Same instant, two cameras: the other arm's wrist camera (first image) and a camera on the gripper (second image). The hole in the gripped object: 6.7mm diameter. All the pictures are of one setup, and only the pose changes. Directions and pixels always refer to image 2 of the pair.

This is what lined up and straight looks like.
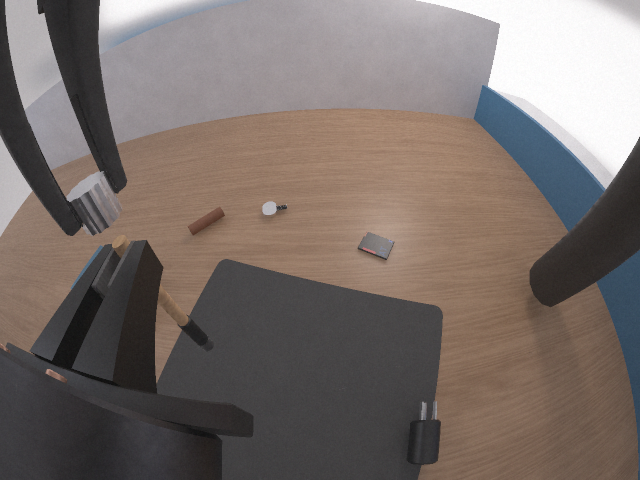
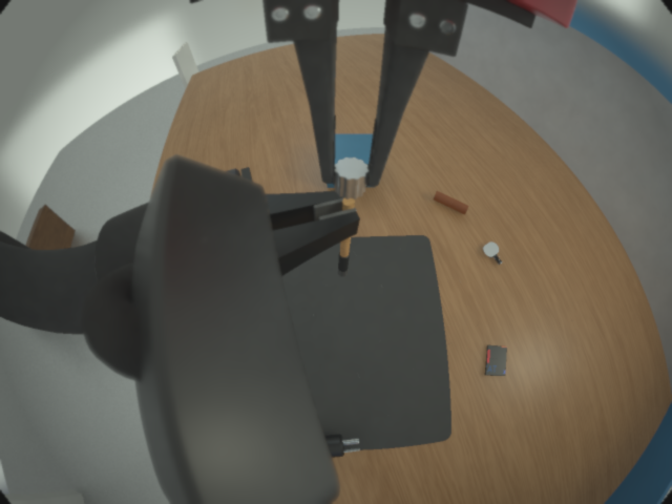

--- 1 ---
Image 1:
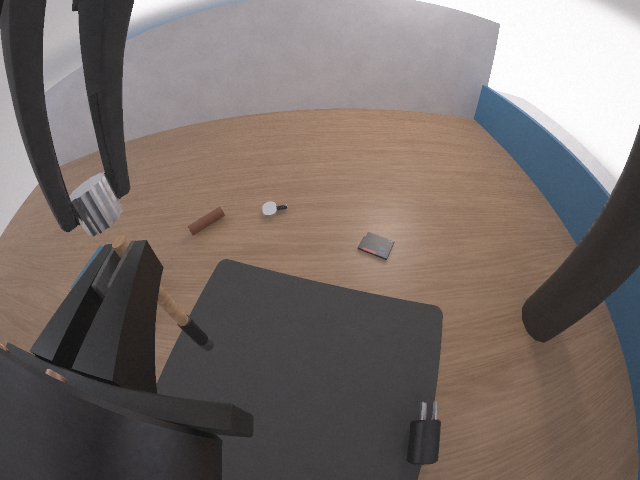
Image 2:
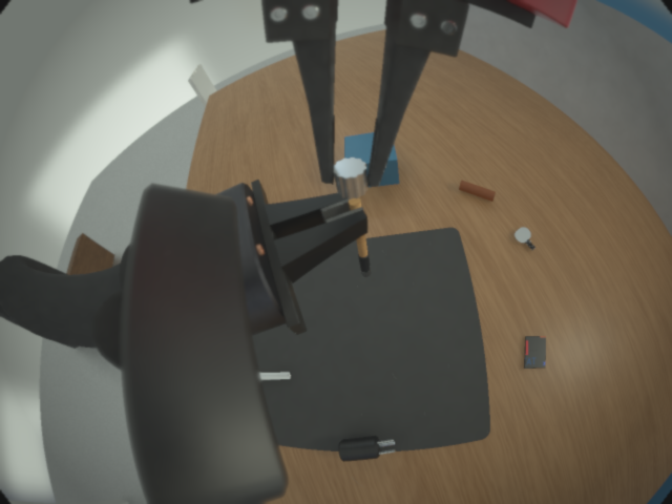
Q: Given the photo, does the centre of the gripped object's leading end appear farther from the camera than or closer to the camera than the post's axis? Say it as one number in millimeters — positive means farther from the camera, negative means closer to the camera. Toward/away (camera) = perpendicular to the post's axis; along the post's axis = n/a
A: -0.1
